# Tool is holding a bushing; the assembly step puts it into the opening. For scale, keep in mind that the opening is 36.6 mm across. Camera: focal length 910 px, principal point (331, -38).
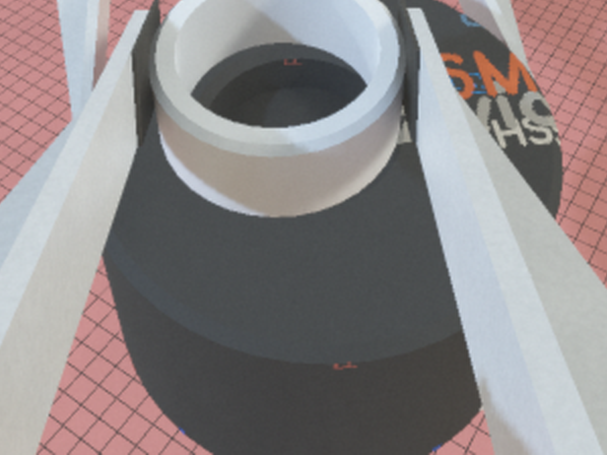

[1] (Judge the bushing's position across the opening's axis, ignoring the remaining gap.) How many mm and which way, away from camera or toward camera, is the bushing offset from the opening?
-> 22.3 mm toward the camera.

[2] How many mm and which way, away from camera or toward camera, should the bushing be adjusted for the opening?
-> 22.3 mm away from the camera.

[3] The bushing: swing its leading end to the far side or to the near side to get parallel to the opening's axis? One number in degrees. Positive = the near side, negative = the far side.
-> 1
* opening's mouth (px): (298, 121)
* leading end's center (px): (280, 112)
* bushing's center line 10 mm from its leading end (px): (278, 68)
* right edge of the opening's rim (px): (393, 119)
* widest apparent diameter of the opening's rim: 191 px
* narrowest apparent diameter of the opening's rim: 150 px
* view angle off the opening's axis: 39°
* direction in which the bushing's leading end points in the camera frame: [-0.01, 0.75, 0.66]
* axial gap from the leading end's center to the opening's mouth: 29.4 mm
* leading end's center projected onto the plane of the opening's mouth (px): (283, 222)
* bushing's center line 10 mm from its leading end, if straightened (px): (279, 67)
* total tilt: 1°
